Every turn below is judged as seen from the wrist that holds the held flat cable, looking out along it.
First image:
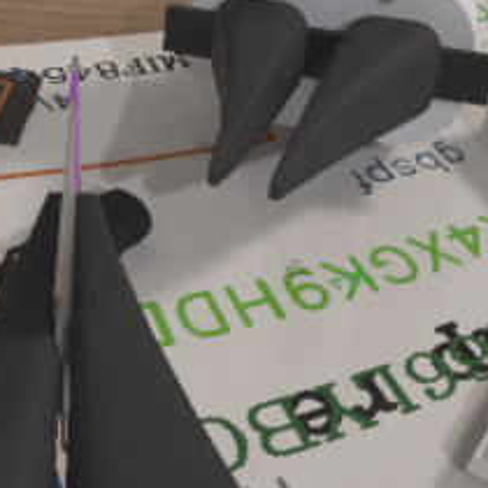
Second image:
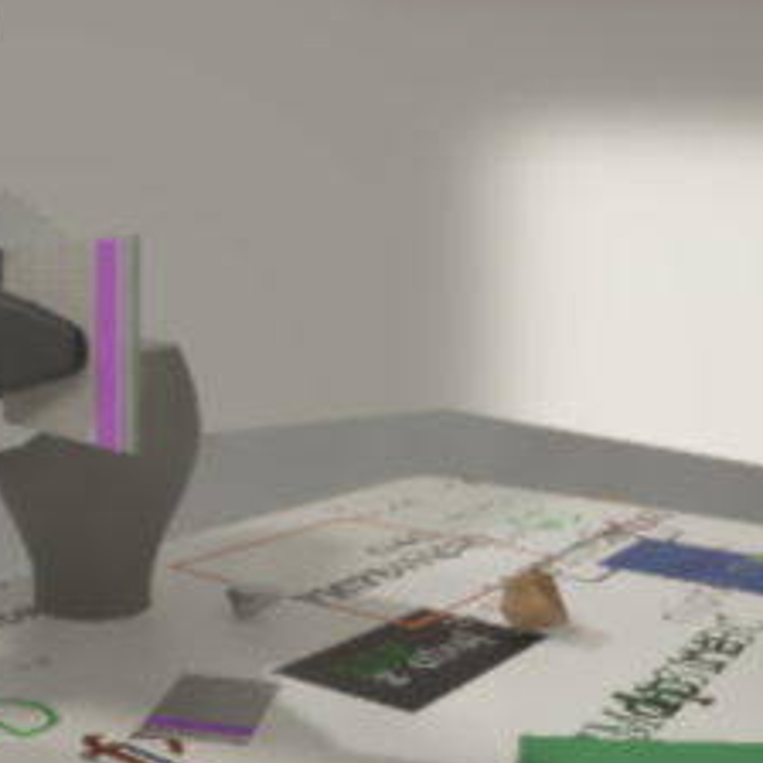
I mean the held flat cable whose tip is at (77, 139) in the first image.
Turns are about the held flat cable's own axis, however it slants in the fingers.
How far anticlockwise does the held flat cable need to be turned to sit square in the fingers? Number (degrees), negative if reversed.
-2.5
